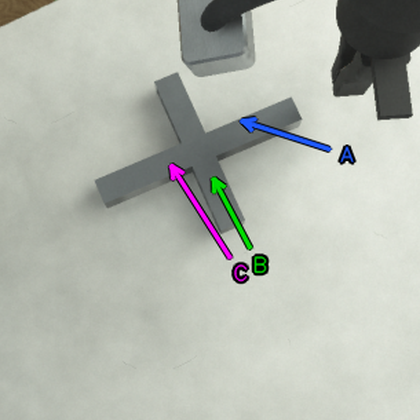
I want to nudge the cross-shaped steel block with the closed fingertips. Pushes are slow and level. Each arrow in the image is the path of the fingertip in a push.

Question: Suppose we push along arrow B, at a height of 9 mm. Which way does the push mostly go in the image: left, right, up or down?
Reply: up

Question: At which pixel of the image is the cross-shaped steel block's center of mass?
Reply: [198, 152]

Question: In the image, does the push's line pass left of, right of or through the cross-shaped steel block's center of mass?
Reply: Through it

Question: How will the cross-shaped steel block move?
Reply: It slides along with almost no turn.
